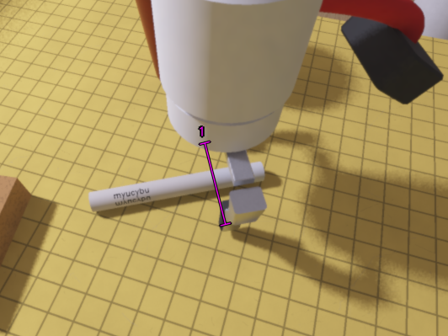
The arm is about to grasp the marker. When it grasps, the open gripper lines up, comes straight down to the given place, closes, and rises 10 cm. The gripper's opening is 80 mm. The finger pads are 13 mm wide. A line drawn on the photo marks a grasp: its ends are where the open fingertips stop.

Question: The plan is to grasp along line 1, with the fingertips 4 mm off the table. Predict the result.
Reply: It's held firmly, and lifts cleanly.
